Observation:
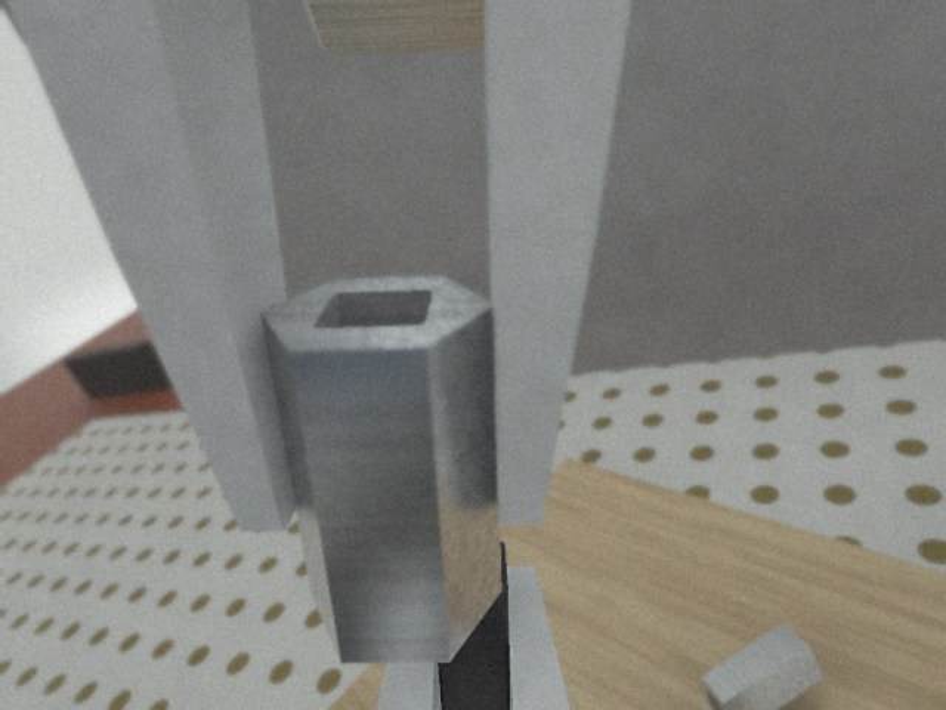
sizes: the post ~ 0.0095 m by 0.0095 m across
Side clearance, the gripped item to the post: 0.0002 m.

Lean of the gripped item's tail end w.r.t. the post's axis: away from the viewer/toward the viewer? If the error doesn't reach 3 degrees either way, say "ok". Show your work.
If it were straight, the gripped item would be seen about 46° from end-on
It's seen about 46° from end-on
Its tail end leans 46 - 46 = 0°
Final answer: ok
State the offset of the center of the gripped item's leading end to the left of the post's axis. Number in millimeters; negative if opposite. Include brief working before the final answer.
Leading end at (405, 594), post at (469, 555)
Gap along the axis ≈ 2.0 mm
Pushed straight on, it lands at (407, 607)
Its miss has a component of 66.0 px to the left
Scale that way ≈ 8.17 px/mm
Offset = 66.0 / 8.17 = 8.1 mm
Final answer: 8.1
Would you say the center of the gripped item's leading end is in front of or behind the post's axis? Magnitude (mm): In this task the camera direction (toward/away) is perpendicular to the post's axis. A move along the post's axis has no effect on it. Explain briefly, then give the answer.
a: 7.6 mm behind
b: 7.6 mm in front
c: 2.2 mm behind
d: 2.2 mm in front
Leading end at (405, 594), post at (469, 555)
Gap along the axis ≈ 2.0 mm
Pushed straight on, it lands at (407, 607)
Its miss has a component of 45.2 px toward the viewer
Scale that way ≈ 5.92 px/mm
Offset = 45.2 / 5.92 = 7.6 mm
Final answer: b
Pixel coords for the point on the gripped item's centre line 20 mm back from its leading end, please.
(390, 446)
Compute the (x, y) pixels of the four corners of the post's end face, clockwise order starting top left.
(441, 536), (498, 534), (501, 576), (438, 578)
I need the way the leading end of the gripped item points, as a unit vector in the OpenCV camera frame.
[0.03, 0.91, 0.41]
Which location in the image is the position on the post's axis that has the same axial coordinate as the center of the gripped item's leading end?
(469, 543)
